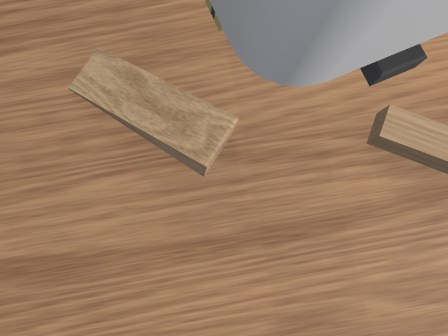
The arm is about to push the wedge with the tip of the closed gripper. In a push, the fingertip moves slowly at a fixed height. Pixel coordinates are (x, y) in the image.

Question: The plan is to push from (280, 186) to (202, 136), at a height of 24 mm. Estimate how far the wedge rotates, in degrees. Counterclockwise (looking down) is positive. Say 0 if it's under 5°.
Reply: 0
